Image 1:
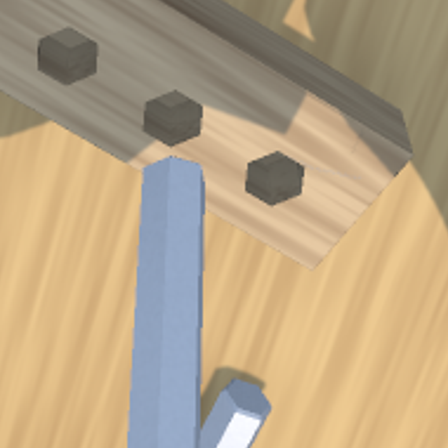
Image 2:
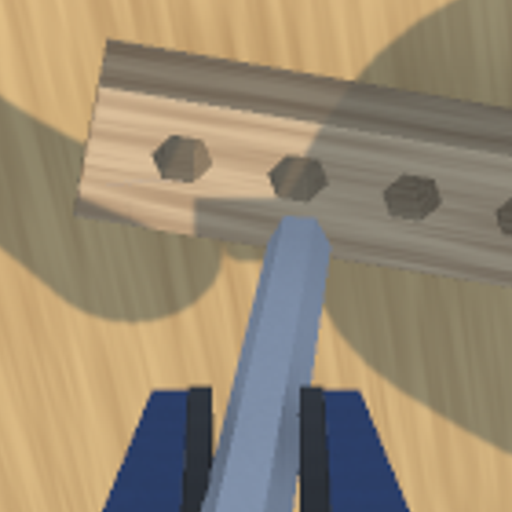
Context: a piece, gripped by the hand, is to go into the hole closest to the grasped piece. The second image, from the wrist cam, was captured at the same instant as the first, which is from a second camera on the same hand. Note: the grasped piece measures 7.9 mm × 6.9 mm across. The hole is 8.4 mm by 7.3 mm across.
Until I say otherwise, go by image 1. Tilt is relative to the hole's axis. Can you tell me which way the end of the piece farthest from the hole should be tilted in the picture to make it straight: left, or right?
Right
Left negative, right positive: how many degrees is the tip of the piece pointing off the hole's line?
2°
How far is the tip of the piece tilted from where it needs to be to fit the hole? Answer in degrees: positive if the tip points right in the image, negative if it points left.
+2°
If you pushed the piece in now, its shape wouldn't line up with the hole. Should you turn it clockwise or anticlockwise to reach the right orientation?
Turn it clockwise.
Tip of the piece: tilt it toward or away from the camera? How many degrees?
Away, 21°
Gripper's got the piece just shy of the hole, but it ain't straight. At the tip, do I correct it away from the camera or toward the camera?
Away
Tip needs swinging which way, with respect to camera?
Away from the camera.
